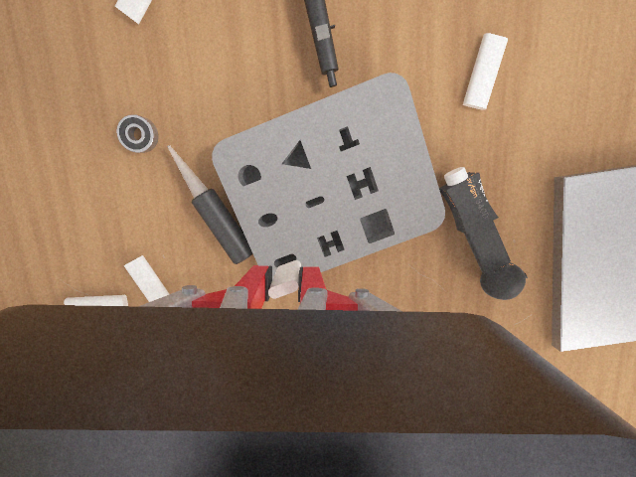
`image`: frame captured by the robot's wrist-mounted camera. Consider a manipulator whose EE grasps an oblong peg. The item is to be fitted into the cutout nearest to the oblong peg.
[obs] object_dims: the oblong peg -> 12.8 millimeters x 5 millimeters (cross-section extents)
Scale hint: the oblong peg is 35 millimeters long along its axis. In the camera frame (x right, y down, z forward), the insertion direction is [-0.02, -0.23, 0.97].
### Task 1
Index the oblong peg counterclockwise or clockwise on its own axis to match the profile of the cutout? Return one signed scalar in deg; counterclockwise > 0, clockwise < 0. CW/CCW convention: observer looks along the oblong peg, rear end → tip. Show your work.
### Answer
Across its tip, its midline runs from (277, 271) to (300, 263)
Matched to the cutout, that would run from (277, 272) to (300, 263)
So it's rolled about 1° clockwise
Final answer: 1

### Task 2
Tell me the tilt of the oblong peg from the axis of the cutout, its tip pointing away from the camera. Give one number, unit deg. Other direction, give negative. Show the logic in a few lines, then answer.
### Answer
If it were straight, the oblong peg would be seen about 18° from end-on
It's seen about 15° from end-on
Its rear end leans 18 - 15 = 3° toward the camera, so its tip points away from the camera
Final answer: 3

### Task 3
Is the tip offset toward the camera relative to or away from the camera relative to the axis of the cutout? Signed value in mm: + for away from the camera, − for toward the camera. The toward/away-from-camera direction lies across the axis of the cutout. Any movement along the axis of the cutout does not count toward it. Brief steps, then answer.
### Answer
Tip at (288, 267), cutout at (285, 261)
Gap along the axis ≈ 16.8 mm
Pushed straight in, it lands at (290, 258)
Its miss has a component of 3.5 px toward the camera
Scale that way ≈ 1.72 px/mm
Offset = 3.5 / 1.72 = 2.0 mm
Final answer: -2.0

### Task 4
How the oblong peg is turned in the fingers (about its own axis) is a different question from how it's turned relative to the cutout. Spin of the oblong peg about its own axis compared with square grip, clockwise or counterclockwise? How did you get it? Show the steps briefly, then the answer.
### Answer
Across its tip, its midline runs from (277, 271) to (300, 263)
Square in the fingers, that would run from (276, 267) to (301, 268)
So it's rolled about 22° counterclockwise
Final answer: Counterclockwise

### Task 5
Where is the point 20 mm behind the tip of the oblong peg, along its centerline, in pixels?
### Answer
(286, 279)

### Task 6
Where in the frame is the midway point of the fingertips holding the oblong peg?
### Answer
(285, 278)

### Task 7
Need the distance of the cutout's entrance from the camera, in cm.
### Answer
18.9 cm

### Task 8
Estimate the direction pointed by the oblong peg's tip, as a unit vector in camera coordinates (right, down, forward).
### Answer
[-0.02, -0.19, 0.98]

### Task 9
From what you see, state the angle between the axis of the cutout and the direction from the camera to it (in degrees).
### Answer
17

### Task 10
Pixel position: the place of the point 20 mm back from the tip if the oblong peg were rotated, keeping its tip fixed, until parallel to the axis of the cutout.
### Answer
(286, 280)
